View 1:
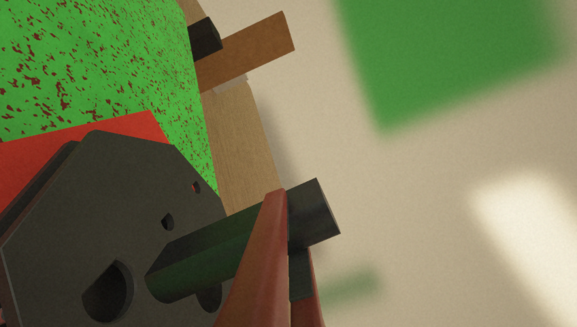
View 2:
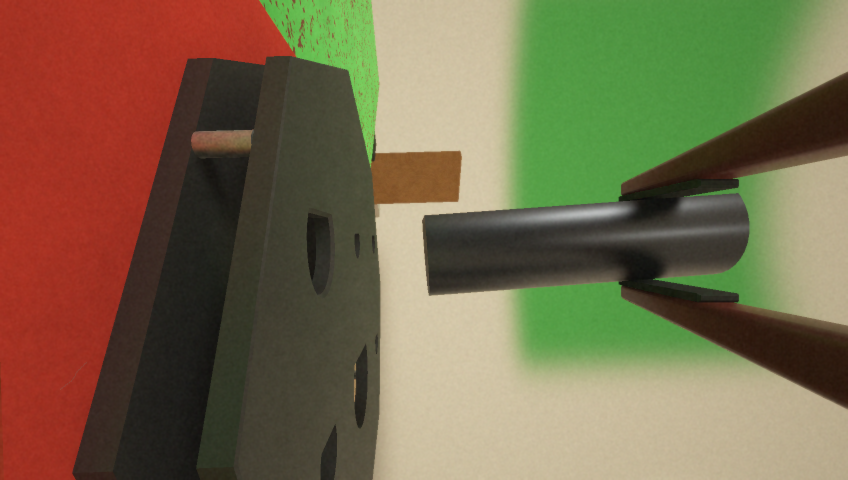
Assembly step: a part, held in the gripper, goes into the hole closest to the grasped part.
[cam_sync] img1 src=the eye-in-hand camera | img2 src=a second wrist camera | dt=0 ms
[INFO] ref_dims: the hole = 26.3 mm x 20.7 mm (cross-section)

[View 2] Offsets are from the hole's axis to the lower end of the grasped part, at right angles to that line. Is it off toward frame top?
No
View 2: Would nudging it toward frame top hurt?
No
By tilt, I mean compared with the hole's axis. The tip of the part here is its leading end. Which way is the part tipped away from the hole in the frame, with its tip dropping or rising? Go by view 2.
dropping
